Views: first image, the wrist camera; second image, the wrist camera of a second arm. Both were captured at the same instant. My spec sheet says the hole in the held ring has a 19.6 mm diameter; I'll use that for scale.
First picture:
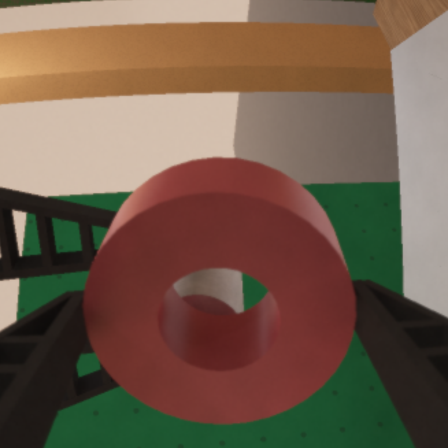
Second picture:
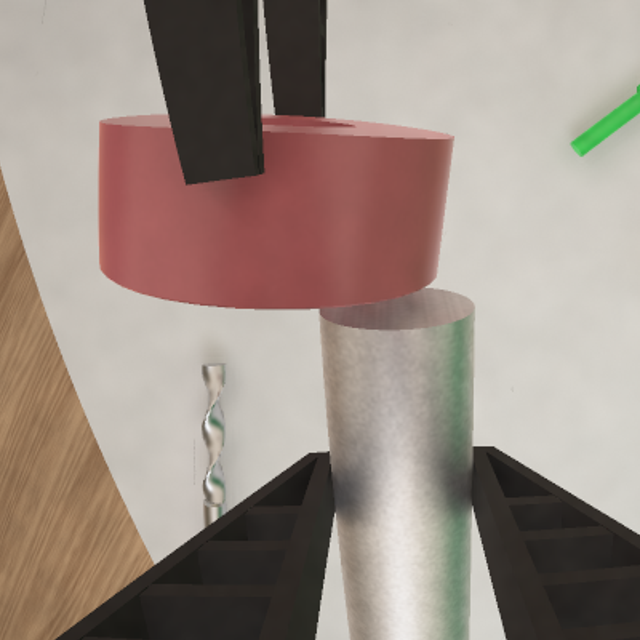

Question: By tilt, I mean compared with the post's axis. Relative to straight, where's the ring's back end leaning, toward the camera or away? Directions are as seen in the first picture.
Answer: It's leaning away from the camera.

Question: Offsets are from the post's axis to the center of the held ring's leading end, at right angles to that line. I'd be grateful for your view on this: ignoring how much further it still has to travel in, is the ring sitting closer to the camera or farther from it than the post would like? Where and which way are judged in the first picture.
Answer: closer

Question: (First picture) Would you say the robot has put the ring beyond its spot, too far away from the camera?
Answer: No

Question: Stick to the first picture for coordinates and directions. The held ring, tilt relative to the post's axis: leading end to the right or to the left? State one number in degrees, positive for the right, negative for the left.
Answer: 0
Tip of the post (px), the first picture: (198, 337)
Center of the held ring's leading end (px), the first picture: (221, 270)
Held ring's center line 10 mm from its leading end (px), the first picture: (220, 298)
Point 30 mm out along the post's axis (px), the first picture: (190, 422)
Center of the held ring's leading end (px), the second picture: (268, 257)
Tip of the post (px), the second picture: (396, 306)
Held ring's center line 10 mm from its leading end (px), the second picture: (273, 181)
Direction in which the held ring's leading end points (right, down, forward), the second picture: [-0.13, 0.90, 0.42]
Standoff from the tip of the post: 5.5 mm
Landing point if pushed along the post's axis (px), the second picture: (272, 298)
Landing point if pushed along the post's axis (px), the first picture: (222, 260)
